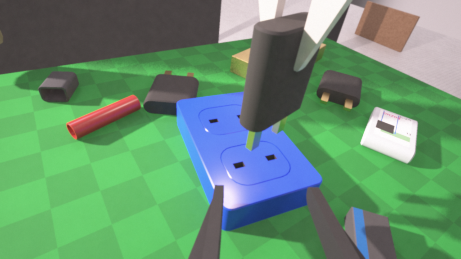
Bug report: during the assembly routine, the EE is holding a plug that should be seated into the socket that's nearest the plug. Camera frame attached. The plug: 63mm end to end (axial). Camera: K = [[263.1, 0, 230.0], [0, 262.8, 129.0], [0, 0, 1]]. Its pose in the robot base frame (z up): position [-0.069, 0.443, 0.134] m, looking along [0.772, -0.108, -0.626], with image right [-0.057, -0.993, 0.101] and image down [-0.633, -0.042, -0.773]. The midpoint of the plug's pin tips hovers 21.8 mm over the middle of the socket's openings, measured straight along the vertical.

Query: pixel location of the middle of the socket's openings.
(255, 161)
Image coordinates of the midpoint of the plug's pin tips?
(265, 139)
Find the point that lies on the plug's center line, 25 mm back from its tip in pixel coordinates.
(274, 100)
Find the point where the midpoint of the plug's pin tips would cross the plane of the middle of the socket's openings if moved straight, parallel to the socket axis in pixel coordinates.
(258, 166)
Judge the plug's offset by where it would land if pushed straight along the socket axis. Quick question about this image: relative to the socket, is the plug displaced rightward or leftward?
It's displaced rightward.
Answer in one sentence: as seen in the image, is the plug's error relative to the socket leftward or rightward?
Its error is rightward.
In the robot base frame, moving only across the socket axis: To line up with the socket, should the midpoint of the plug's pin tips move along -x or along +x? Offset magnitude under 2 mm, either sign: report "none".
+x
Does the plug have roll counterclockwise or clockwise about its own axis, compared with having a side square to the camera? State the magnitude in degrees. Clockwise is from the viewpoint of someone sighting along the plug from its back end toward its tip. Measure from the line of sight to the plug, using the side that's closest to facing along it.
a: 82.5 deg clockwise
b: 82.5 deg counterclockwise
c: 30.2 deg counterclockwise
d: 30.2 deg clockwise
d
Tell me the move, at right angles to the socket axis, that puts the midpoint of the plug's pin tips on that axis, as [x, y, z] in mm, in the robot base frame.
[4.1, 1.3, 0.0]
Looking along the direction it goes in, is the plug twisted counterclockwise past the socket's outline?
Yes.
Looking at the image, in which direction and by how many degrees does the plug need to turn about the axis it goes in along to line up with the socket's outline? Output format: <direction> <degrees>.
clockwise 22.5
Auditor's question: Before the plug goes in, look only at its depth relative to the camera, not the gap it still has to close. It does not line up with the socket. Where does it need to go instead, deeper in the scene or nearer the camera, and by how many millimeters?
Deeper in the scene, 3.5 mm
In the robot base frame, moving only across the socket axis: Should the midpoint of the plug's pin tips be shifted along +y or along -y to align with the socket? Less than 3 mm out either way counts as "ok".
ok
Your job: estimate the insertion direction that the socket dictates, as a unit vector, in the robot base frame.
[0.00, 0.00, -1.00]
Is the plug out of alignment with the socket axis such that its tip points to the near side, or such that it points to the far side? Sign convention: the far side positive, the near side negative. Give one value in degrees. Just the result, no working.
-0.2
